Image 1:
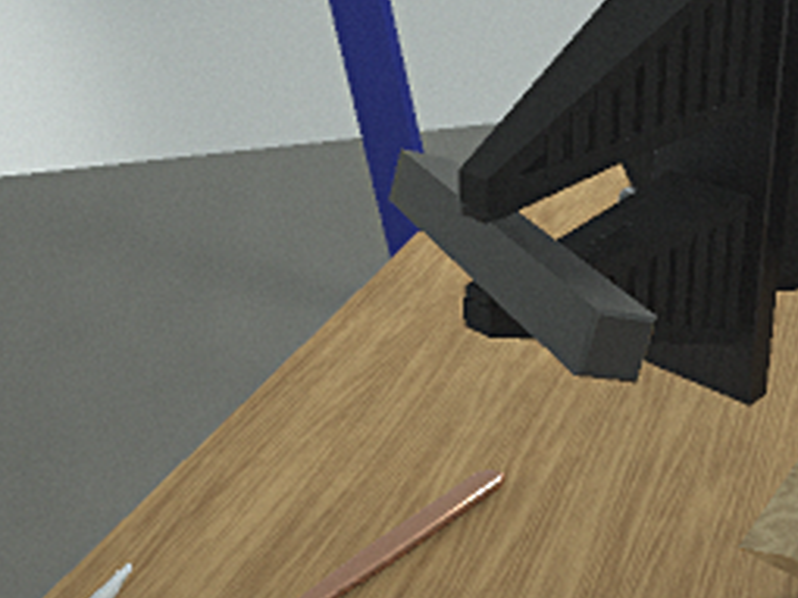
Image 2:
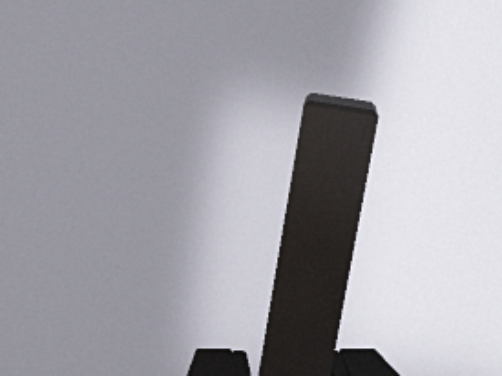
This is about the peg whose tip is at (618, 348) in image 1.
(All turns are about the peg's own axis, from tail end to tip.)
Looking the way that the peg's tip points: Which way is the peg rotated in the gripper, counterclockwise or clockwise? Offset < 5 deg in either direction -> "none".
counterclockwise

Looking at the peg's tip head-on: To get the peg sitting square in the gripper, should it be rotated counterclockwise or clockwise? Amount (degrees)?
counterclockwise, 19.3 deg

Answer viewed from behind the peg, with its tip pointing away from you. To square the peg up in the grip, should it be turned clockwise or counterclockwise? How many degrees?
clockwise, 19.3 deg
